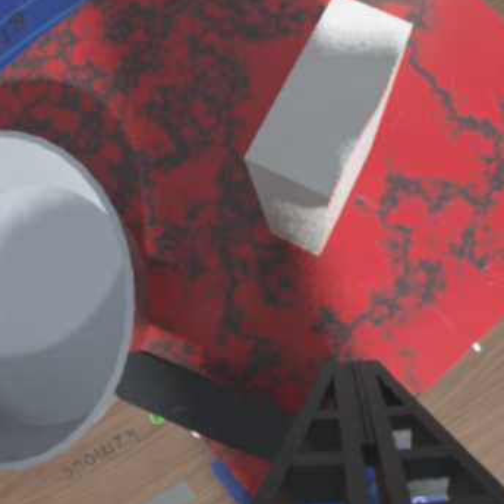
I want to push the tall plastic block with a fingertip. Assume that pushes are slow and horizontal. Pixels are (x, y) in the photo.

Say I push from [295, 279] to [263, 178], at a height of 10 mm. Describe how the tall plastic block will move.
It slides, and turns clockwise by about 40° (seen from above).
